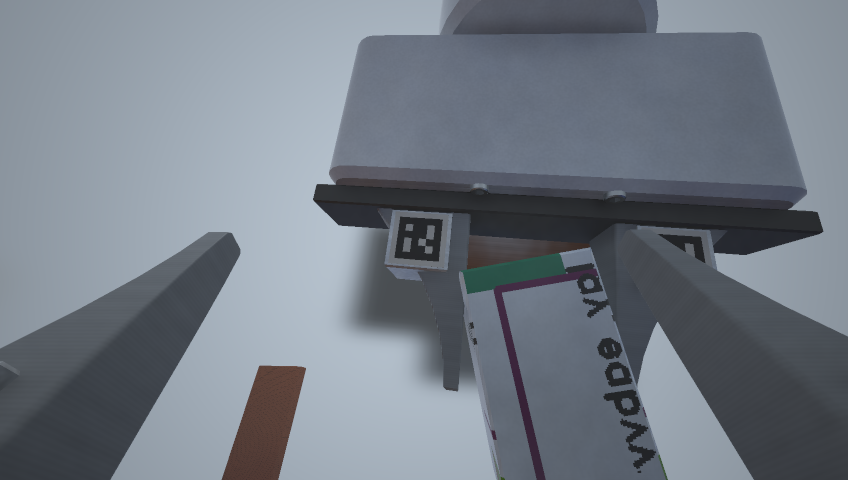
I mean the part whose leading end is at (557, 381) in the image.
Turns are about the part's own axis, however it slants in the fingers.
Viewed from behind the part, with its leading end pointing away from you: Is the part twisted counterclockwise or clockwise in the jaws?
clockwise
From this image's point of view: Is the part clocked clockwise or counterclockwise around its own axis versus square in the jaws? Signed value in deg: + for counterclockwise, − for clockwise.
+15
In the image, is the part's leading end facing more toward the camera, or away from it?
toward
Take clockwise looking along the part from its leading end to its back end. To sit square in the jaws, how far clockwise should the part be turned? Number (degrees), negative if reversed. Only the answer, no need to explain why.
+15
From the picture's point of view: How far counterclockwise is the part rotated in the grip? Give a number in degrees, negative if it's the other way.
+15
